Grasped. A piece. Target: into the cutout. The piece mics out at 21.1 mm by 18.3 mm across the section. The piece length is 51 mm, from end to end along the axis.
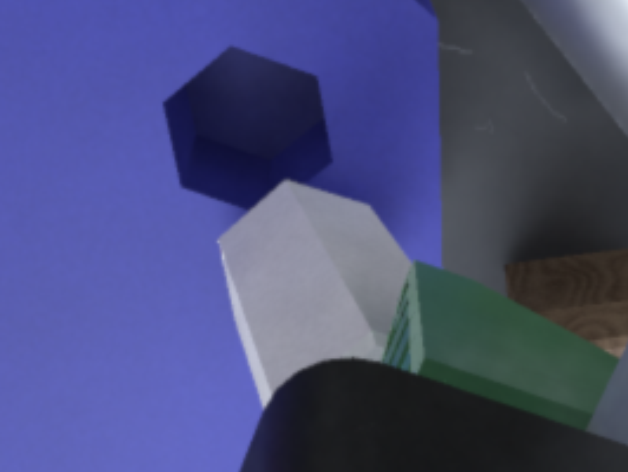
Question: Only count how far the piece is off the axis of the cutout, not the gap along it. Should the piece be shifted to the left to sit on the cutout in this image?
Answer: Yes

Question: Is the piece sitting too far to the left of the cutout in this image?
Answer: No

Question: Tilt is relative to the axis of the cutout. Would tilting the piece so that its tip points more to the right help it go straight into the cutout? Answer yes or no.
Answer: yes

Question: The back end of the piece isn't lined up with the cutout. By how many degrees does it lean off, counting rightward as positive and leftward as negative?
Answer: +9°

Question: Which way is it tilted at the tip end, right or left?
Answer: left

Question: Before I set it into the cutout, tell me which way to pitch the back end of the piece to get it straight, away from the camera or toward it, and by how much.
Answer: Away from the camera by 4°

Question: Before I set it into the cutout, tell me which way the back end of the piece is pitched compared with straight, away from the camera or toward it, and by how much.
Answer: Toward the camera by 4°

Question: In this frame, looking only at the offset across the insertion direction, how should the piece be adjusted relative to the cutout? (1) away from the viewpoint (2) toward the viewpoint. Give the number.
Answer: 2
